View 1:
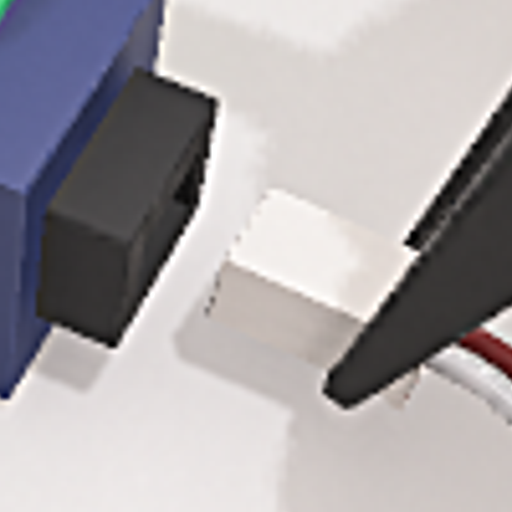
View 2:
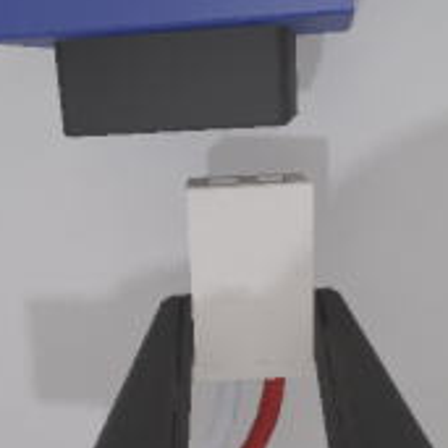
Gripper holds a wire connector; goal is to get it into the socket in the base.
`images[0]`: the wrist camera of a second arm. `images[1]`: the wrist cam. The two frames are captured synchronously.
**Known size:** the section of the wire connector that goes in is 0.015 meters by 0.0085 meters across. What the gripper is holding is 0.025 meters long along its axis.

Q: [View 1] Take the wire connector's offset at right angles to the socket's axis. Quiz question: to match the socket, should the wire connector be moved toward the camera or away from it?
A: Toward it
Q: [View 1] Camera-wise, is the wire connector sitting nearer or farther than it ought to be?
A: farther
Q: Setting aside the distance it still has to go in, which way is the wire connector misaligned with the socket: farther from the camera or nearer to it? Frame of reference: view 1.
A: Farther
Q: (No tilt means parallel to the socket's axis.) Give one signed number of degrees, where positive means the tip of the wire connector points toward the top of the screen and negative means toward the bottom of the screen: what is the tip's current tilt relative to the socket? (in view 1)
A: 2
